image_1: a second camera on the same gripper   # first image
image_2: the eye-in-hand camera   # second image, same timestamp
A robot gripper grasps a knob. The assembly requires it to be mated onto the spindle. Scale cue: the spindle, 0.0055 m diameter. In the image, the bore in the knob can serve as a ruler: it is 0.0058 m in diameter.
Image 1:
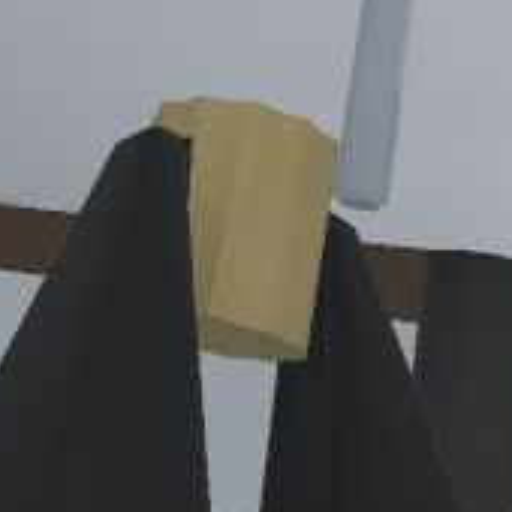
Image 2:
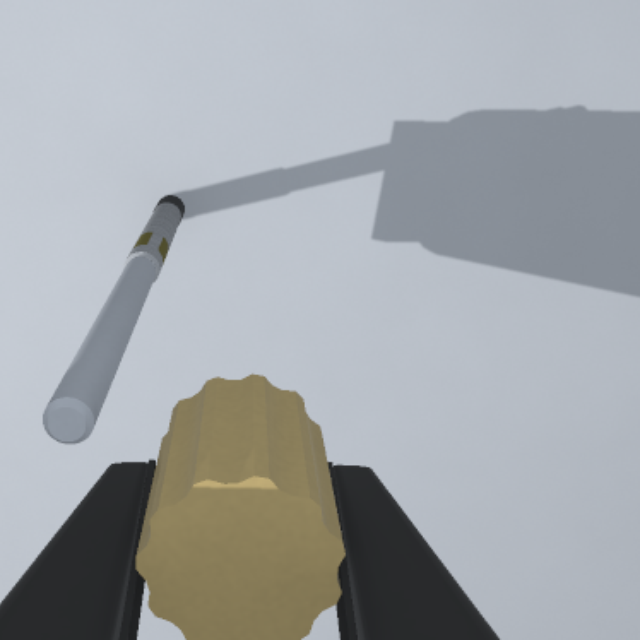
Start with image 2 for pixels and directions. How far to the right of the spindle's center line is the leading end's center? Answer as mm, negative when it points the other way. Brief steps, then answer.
Leading end at (242, 447), spindle at (66, 424)
Gap along the axis ≈ 0.1 mm
Pushed straight on, it lands at (242, 446)
Its miss has a component of 176.1 px right
Scale that way ≈ 9.63 px/mm
Offset = 176.1 / 9.63 = 18.3 mm
=> +18.3
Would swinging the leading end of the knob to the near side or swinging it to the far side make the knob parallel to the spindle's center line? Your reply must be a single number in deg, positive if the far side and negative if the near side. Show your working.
If it were straight, the knob would be seen about 32° from end-on
It's seen about 32° from end-on
Its tail end leans 32 - 32 = 0°
=> 0
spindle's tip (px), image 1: (359, 204)
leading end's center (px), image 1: (245, 134)
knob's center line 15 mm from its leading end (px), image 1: (212, 305)
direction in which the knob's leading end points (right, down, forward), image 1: [0.19, -0.87, 0.45]
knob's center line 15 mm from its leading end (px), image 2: (241, 546)
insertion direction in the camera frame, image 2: [0.01, -0.24, 0.97]
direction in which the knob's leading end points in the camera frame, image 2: [0.01, -0.24, 0.97]
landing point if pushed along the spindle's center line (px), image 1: (246, 133)
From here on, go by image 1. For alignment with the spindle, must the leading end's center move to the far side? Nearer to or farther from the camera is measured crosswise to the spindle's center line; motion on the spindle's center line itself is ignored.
yes
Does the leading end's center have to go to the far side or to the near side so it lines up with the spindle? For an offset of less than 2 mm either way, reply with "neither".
far side
